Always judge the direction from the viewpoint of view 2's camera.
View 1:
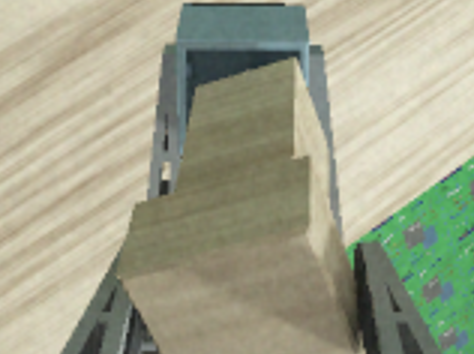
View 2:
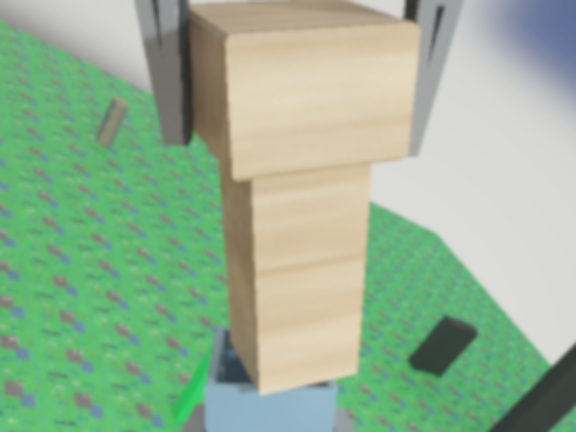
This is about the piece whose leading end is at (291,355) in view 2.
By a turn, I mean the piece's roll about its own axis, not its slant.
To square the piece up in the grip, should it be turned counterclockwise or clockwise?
Clockwise

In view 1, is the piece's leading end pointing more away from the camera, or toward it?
Away
